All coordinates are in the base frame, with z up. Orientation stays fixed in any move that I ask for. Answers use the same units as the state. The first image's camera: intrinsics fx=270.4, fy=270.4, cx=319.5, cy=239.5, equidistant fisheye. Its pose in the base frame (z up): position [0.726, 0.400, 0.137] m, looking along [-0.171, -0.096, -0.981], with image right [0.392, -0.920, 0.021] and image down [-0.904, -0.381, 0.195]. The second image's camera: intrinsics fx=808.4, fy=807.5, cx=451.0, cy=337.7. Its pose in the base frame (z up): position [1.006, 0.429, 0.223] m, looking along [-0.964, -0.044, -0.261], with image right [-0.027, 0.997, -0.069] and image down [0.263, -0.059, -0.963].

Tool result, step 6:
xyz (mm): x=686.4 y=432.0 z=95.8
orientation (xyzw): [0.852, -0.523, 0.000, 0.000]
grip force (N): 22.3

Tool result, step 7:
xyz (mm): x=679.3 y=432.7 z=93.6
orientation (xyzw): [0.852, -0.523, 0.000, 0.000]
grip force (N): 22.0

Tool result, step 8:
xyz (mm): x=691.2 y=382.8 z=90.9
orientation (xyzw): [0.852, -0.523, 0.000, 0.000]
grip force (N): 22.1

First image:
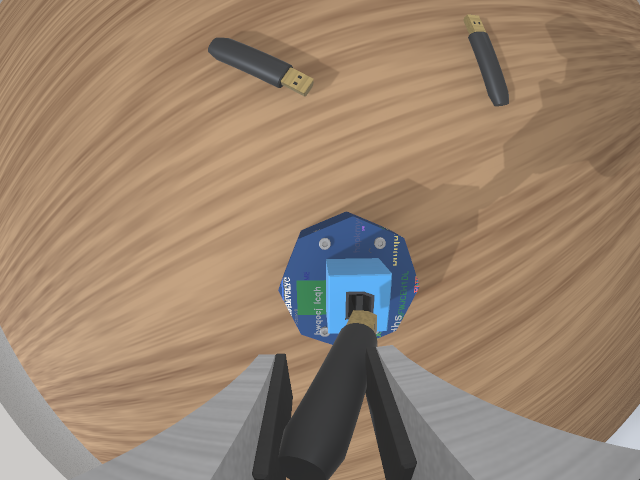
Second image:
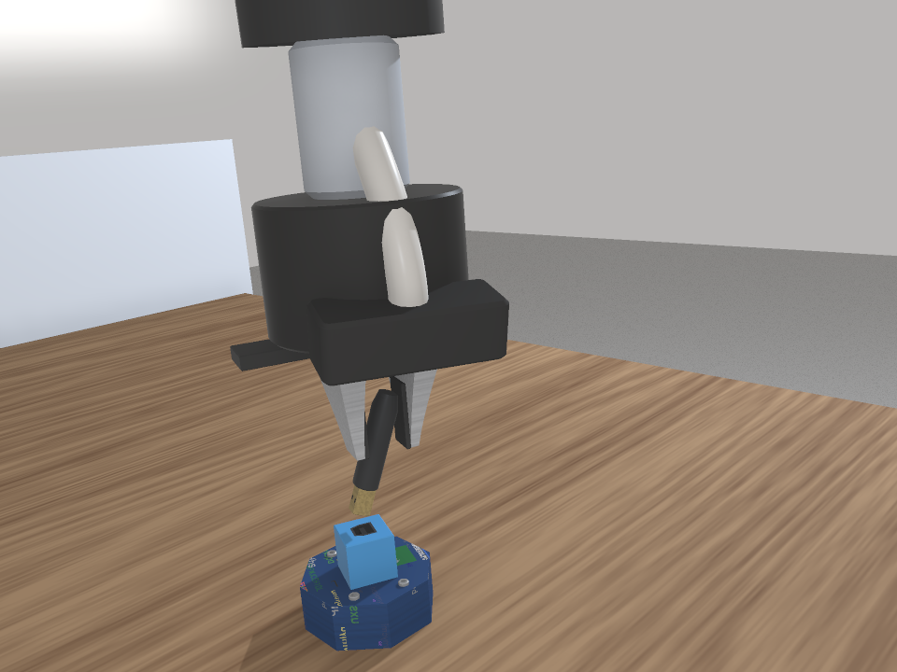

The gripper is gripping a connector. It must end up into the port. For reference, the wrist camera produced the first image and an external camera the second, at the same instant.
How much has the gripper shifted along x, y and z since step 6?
x=4.8 y=-49.2 z=-4.9
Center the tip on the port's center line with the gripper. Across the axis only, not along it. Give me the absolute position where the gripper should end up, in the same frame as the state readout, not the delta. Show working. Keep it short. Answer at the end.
Now at x=691.2 y=382.8 z=90.9
Move by x=1.8 y=1.4 z=0.0
x: 691.2 + 1.8 = 693.0
y: 382.8 + 1.4 = 384.2
z: 90.9 + 0.0 = 90.9
Final answer: x=693.0 y=384.2 z=90.9
